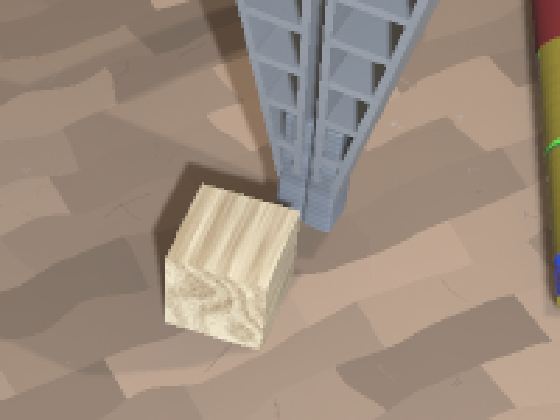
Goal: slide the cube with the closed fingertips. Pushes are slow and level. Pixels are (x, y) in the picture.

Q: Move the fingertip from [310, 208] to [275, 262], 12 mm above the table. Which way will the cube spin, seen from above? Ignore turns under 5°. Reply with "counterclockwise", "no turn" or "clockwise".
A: clockwise
